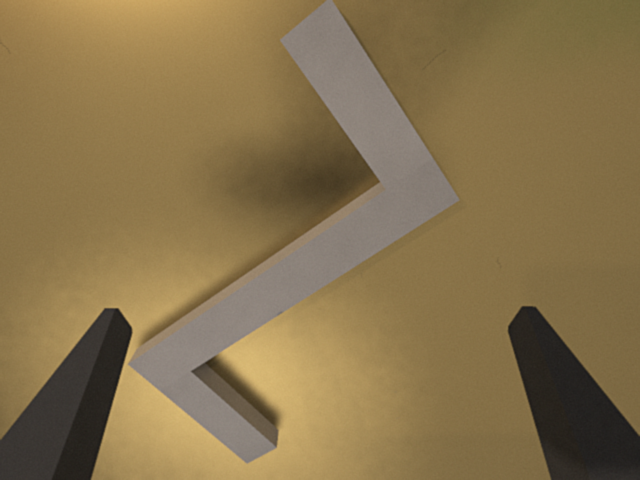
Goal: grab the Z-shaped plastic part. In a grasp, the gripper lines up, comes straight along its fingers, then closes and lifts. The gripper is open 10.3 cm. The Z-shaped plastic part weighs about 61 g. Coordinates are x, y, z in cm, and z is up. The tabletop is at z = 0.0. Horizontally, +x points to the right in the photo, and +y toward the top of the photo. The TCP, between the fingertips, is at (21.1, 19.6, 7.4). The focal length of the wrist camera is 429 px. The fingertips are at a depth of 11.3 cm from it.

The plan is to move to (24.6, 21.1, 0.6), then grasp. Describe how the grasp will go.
It's held firmly, and lifts cleanly.

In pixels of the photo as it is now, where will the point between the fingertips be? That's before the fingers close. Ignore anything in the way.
(408, 182)
